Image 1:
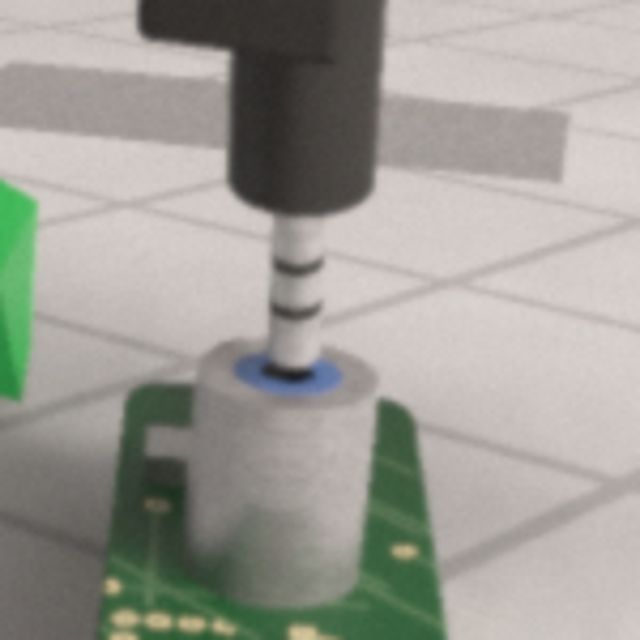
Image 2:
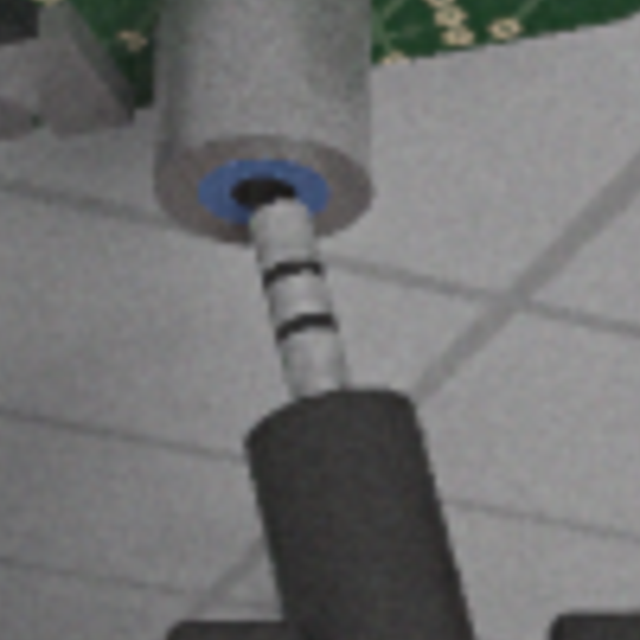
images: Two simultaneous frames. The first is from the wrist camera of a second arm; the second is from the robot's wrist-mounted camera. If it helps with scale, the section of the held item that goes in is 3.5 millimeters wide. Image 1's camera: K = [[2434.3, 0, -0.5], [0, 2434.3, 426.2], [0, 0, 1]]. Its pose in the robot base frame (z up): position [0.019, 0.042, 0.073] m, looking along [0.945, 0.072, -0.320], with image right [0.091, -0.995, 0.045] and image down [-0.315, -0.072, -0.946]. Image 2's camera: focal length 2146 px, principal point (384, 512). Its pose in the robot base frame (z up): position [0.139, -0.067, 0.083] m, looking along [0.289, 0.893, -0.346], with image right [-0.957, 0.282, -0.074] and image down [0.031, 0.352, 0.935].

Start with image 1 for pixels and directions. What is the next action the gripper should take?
Tilt the held item's back end 2 deg right and 12 deg away from the camera, pivoting on its tip. Shift the held item 0.9 mm away from the camera. Then push it straight in.
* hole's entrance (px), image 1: (287, 373)
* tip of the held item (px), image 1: (292, 358)
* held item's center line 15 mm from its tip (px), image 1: (301, 166)
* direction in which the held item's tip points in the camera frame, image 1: [0.03, 0.81, 0.58]
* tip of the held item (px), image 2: (277, 210)
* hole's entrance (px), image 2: (264, 193)
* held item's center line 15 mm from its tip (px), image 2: (334, 445)
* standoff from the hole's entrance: 1.4 mm
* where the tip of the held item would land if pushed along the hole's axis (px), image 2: (277, 188)
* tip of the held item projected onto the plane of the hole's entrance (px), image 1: (291, 378)
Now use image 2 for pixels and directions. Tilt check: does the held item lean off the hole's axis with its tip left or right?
left
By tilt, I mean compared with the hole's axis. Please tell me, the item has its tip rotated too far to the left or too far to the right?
Too far to the left.
